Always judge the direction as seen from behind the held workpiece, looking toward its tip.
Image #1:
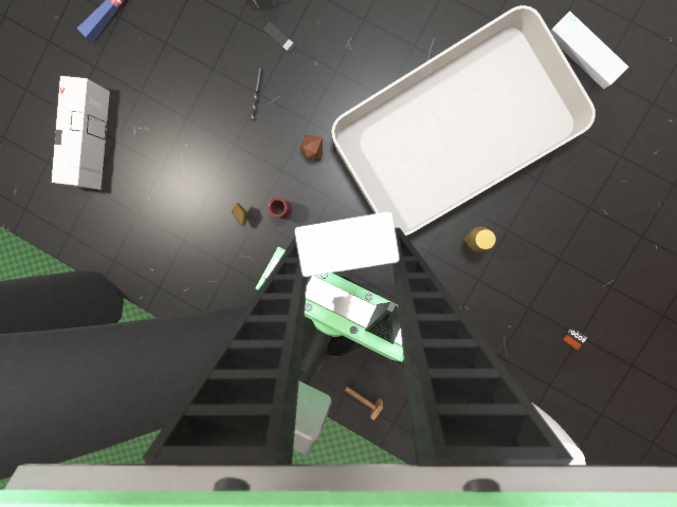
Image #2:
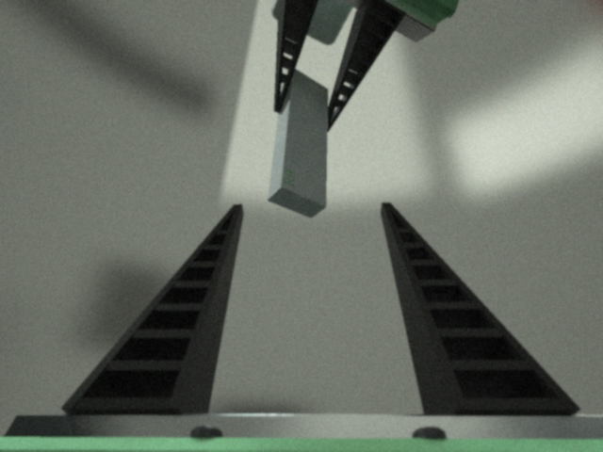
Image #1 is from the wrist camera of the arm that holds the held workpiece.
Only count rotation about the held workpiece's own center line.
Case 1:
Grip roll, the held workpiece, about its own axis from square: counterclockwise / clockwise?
counterclockwise

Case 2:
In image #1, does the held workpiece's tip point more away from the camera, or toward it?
away
